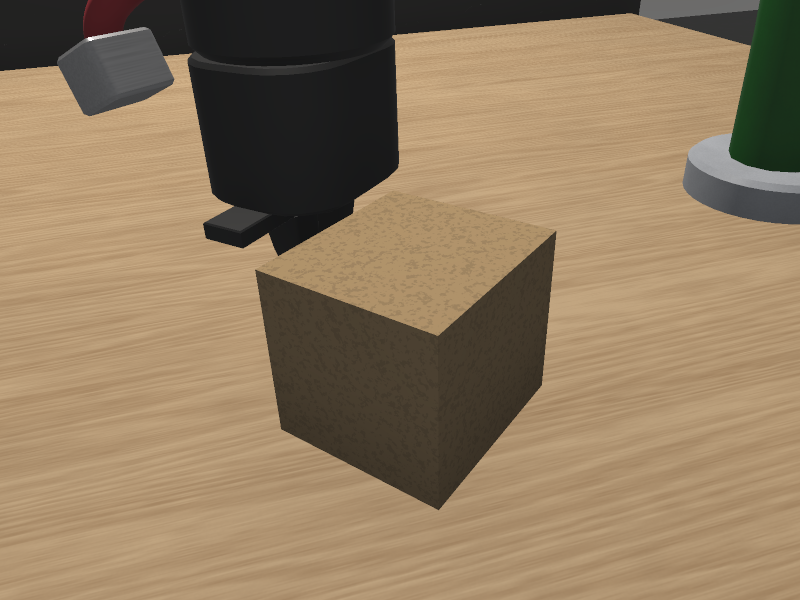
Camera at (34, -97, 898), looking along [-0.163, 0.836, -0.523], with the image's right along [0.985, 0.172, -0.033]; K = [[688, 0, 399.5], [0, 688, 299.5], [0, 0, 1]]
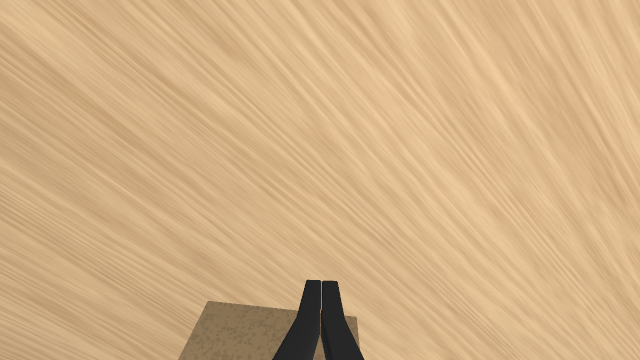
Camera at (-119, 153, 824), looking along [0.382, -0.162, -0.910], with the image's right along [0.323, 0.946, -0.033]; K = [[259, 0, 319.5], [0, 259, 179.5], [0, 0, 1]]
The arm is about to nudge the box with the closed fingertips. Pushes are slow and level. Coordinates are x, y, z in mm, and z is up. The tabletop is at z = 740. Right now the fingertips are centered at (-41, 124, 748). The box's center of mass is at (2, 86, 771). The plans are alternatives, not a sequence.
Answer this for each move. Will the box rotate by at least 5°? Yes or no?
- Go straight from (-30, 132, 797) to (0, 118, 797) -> Yes
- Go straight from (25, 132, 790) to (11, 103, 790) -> No
